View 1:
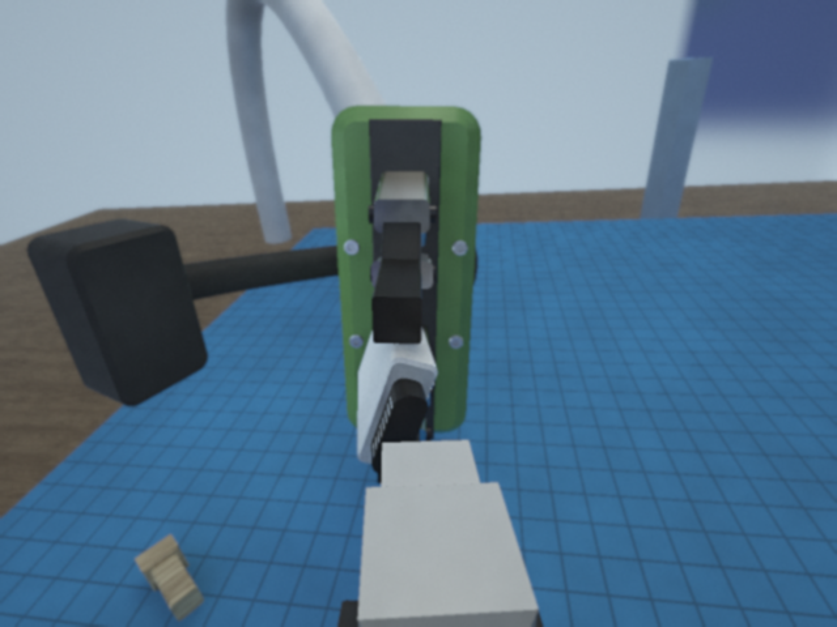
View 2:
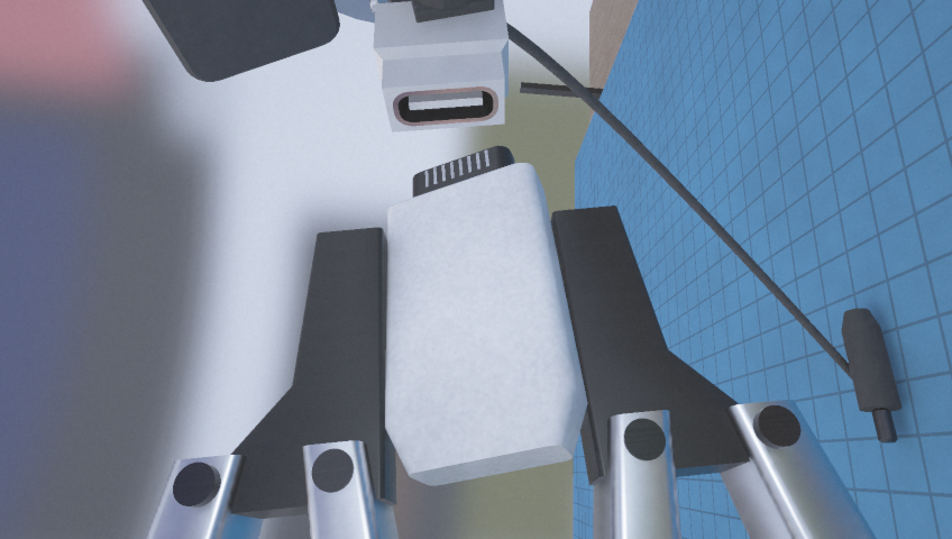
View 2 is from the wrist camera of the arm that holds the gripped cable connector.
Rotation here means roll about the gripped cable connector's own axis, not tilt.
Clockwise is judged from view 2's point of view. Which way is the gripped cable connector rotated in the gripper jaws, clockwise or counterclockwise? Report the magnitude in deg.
counterclockwise, 19 degrees

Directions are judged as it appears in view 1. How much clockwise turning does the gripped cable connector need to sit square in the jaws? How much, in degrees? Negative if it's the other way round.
-19
